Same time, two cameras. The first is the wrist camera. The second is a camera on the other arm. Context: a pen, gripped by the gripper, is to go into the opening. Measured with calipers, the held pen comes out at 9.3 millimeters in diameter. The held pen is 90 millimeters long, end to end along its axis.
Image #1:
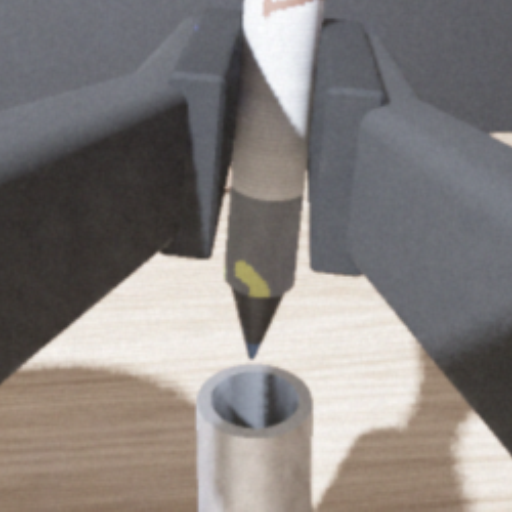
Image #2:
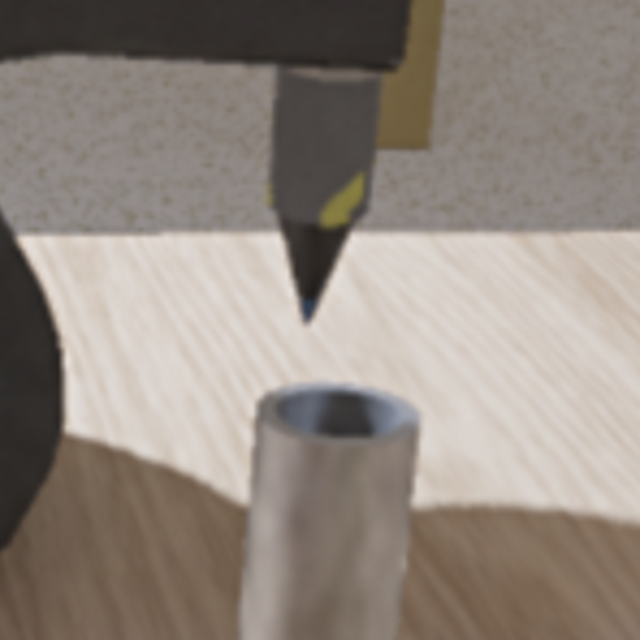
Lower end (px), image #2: [306, 323]
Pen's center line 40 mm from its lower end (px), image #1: [278, 63]
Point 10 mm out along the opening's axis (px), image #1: [254, 332]
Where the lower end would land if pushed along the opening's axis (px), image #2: [299, 410]

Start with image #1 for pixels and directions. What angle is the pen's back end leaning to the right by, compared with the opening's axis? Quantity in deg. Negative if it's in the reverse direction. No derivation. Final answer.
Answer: +4.9

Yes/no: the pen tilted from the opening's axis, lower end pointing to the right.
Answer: No

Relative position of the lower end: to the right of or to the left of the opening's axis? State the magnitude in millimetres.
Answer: 0 mm
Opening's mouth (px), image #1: [254, 398]
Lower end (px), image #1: [251, 358]
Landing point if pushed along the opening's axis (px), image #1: [251, 416]
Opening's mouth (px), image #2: [338, 412]
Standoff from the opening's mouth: 9 mm
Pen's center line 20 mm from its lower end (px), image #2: [326, 111]

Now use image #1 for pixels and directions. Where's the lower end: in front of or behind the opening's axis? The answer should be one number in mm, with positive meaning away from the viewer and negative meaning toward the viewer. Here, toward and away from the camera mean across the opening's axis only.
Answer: -4

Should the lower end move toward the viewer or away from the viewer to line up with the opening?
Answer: Away

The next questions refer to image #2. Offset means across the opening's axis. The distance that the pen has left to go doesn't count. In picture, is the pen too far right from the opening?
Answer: No

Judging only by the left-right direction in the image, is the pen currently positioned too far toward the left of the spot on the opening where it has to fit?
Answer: Yes
